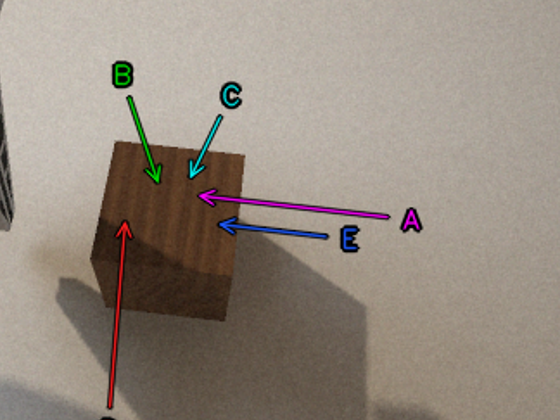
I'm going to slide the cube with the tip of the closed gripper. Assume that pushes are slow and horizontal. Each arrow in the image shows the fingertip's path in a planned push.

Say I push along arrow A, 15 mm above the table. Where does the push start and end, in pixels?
From (387, 217) to (200, 195)

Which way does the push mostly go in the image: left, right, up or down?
left

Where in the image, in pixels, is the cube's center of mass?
(172, 234)

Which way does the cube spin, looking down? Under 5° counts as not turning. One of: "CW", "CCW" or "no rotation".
CCW
